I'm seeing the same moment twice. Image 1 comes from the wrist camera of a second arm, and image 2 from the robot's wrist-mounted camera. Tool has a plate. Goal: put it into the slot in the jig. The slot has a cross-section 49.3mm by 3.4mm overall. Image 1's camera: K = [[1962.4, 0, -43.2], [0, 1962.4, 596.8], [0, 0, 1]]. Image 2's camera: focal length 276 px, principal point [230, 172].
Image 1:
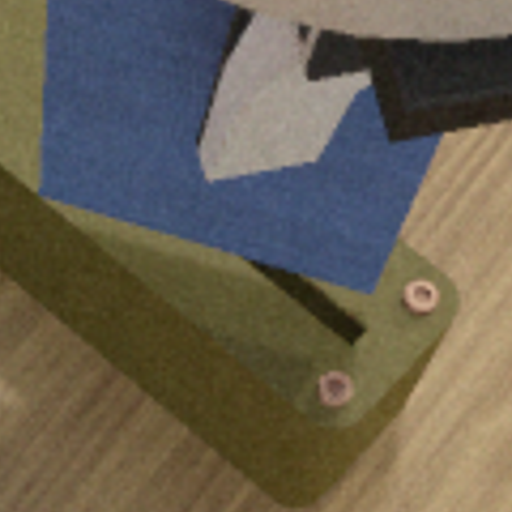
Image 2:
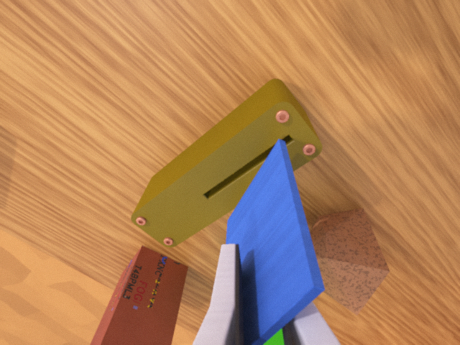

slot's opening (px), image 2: [245, 169]
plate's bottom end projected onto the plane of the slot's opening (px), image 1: [202, 255]
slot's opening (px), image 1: [226, 229]
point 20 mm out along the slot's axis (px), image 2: [244, 197]
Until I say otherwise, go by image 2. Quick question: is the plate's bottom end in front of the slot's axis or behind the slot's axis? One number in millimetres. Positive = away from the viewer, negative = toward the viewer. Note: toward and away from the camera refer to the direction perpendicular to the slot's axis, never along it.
+4.2
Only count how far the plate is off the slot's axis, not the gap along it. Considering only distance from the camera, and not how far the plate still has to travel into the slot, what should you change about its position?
Move it closer to the camera
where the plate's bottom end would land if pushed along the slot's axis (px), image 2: [253, 177]
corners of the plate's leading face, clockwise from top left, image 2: [278, 138], [284, 141], [232, 222], [227, 220]
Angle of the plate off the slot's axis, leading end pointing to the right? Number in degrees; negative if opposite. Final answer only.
-1
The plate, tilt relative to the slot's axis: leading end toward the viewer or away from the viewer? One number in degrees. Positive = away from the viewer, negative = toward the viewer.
-1
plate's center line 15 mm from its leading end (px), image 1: [218, 188]
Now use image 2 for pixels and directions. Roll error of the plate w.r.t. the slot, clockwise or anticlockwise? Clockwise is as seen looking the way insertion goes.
anticlockwise
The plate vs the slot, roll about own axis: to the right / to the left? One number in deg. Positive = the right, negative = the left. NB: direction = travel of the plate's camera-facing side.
-24
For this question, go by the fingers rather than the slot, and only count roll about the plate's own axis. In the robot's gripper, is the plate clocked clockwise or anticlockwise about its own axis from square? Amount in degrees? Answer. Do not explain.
clockwise, 31 deg
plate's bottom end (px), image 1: [206, 237]
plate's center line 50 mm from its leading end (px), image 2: [258, 287]
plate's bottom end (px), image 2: [253, 184]
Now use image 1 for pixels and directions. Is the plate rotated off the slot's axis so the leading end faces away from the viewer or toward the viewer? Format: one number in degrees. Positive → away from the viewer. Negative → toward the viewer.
+1
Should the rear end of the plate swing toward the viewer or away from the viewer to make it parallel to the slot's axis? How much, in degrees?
away, 1 deg
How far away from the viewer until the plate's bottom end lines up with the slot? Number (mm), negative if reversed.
+4.9
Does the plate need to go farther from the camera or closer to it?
Farther from the camera, by 4.9 mm.
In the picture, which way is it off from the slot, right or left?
left
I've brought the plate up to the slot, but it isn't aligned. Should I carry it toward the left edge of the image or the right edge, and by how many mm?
The right edge, 2.4 mm
